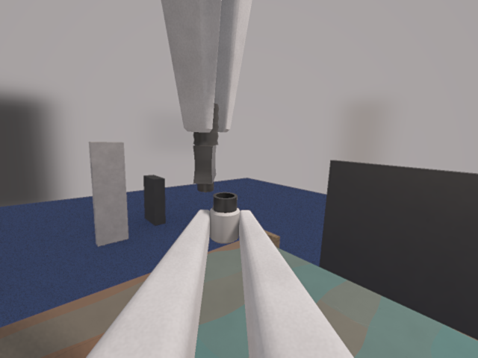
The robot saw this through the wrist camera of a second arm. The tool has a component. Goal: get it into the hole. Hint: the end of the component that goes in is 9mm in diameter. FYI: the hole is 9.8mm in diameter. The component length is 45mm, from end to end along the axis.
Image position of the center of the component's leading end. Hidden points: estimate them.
[205, 190]

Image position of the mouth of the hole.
[225, 195]

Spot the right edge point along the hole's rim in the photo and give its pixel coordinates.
[234, 195]

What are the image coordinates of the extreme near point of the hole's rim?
[225, 198]

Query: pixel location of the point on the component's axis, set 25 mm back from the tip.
[205, 143]

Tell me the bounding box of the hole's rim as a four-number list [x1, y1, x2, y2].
[215, 192, 234, 198]

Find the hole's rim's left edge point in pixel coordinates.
[215, 195]

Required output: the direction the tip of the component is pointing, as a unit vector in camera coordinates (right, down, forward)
[-0.04, 0.98, 0.22]

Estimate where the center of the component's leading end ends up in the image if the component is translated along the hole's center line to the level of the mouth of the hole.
[205, 192]

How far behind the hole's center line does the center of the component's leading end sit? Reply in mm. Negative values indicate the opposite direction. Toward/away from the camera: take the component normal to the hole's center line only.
5

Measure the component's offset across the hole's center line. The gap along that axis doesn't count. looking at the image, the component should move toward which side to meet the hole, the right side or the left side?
the right side

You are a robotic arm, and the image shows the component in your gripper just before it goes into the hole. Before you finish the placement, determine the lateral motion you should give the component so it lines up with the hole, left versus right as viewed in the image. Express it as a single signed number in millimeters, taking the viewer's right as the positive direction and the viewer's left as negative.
+10 mm
